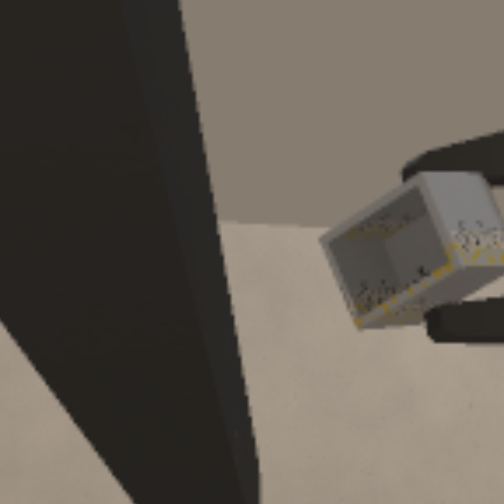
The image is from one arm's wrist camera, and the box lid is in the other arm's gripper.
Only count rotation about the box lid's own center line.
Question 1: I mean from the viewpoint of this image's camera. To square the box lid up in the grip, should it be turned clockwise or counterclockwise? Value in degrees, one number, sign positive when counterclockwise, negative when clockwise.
-15
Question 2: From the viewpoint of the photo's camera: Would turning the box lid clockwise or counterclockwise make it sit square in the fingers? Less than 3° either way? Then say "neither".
clockwise
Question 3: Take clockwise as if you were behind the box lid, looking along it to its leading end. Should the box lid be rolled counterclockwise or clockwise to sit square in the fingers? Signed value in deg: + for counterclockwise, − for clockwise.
15
